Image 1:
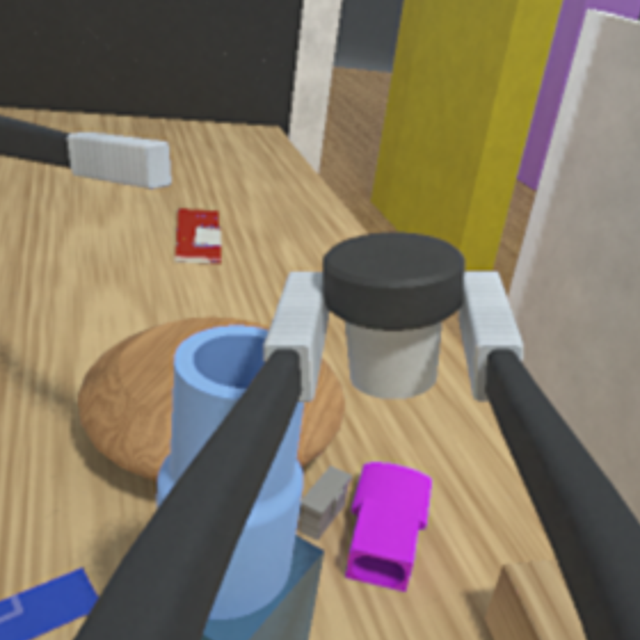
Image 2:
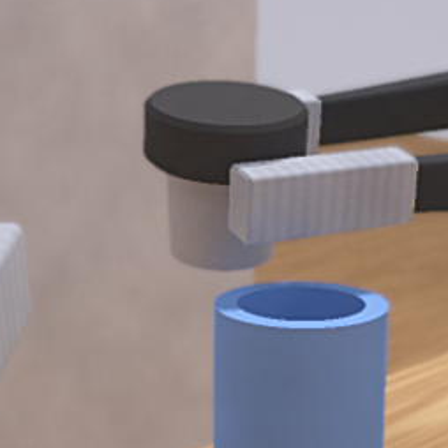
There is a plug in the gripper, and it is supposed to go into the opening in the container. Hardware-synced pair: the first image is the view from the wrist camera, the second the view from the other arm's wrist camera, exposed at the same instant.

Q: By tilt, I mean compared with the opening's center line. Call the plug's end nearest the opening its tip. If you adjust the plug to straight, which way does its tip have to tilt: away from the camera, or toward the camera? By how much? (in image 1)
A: Away from the camera, 2.7 degrees
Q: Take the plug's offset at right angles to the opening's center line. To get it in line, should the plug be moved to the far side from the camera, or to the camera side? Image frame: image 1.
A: To the far side from the camera, 0.7 mm.
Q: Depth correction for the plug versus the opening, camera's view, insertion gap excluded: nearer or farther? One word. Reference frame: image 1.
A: farther
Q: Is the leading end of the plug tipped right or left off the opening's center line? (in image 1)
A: right
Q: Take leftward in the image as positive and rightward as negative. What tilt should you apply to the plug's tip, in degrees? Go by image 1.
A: 9.9°
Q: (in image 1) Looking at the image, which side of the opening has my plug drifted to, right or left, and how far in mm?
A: Right, 30.9 mm
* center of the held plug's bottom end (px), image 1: (393, 375)
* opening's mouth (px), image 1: (243, 359)
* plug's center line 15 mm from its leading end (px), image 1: (393, 310)
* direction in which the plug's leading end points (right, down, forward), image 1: [0.00, 0.92, 0.40]
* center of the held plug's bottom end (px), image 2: (221, 250)
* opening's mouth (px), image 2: (301, 303)
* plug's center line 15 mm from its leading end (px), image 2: (224, 169)
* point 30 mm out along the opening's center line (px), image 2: (305, 110)
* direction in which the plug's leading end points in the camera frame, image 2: [-0.08, 0.92, 0.39]
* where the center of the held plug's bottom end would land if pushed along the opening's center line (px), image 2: (221, 259)
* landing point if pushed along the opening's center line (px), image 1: (392, 382)
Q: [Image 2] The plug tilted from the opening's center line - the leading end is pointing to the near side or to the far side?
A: far side
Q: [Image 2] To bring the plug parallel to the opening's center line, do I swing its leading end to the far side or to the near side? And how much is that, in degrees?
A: near side, 10.0°
